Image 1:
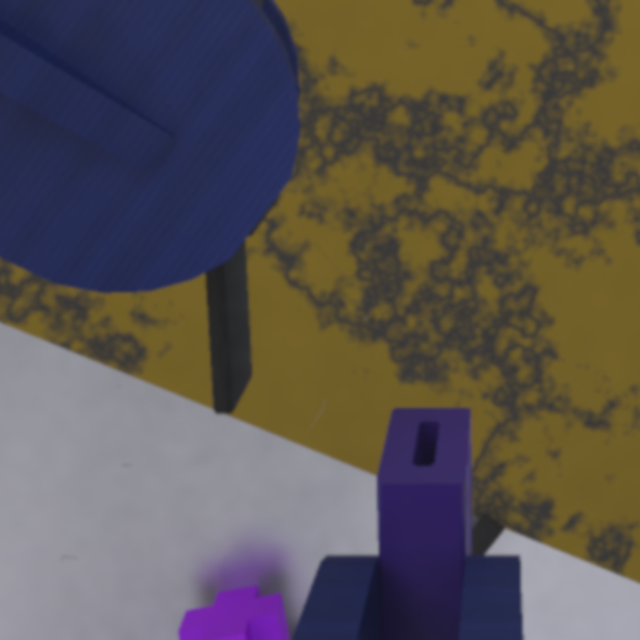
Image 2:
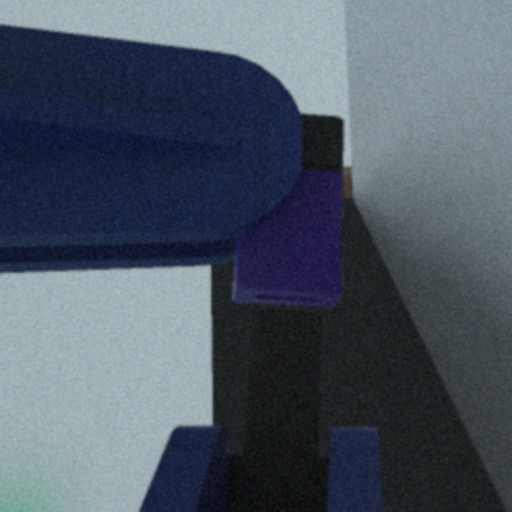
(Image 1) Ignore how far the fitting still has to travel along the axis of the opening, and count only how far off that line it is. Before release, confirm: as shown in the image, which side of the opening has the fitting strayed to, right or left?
Left
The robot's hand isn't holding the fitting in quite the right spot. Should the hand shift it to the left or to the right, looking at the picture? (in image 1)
It should shift it to the right.
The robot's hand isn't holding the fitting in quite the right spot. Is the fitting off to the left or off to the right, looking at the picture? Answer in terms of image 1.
It's off to the left.
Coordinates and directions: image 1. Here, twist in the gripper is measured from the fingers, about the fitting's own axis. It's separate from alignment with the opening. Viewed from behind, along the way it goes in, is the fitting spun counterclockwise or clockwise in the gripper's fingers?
clockwise
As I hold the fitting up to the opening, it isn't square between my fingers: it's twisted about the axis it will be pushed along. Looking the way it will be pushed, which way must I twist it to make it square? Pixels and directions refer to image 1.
Counterclockwise
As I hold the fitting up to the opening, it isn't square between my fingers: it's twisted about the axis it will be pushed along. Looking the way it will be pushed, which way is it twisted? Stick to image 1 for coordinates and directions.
Clockwise
